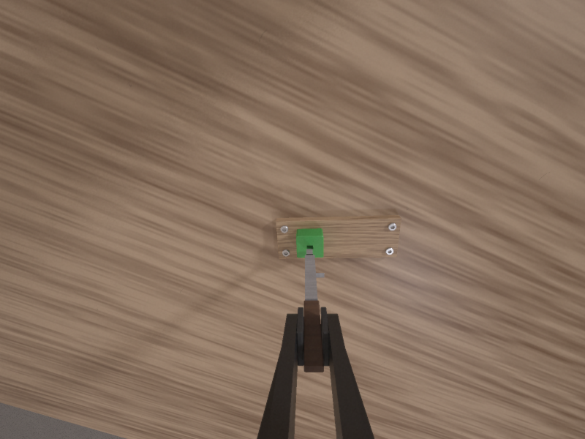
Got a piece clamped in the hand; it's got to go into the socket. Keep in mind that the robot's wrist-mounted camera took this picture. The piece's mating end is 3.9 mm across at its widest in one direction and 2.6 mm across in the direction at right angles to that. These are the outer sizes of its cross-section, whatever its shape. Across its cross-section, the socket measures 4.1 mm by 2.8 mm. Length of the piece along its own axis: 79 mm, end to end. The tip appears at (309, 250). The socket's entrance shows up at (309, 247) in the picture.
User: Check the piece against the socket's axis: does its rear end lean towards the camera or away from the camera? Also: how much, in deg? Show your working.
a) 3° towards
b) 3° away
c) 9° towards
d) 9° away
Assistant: If it were straight, the piece would be seen about 30° from end-on
It's seen about 33° from end-on
Its rear end leans 33 - 30 = 3° away from the camera, so its tip points towards the camera
Answer: b
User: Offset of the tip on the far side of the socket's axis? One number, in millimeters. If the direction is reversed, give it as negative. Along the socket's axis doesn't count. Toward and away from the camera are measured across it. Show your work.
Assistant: Tip at (309, 250), socket at (309, 247)
Gap along the axis ≈ 2.2 mm
Pushed straight in, it lands at (309, 249)
Its miss has a component of 1.7 px away from the camera
Scale that way ≈ 1.36 px/mm
Offset = 1.7 / 1.36 = 1.2 mm
Answer: 1.2
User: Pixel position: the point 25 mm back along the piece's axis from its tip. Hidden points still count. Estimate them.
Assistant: (310, 275)
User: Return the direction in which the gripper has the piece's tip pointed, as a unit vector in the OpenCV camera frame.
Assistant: [0.04, -0.44, 0.90]
